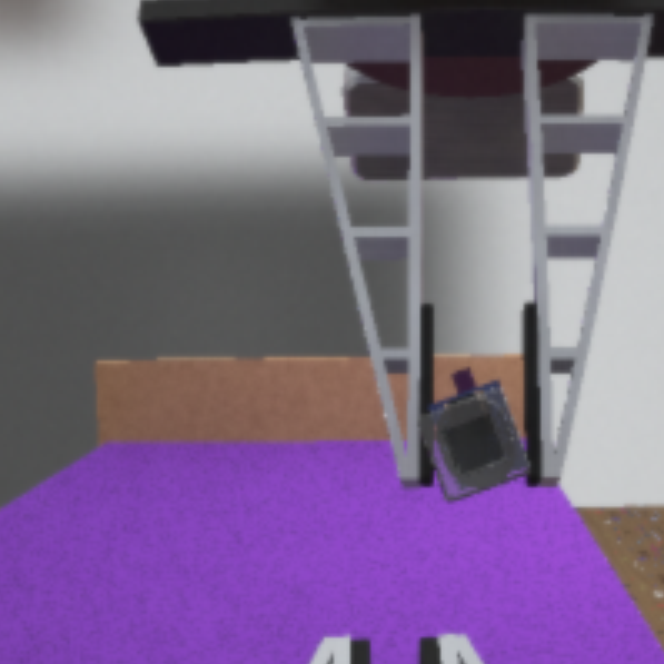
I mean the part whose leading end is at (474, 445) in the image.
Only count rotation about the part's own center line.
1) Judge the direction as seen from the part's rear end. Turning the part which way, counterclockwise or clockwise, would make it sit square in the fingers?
counterclockwise
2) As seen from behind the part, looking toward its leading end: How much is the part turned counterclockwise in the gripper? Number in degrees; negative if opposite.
-20
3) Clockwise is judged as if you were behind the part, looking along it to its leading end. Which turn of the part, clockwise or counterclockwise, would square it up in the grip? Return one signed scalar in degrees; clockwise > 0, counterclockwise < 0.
-20
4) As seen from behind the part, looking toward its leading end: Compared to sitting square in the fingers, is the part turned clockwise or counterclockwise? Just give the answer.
clockwise
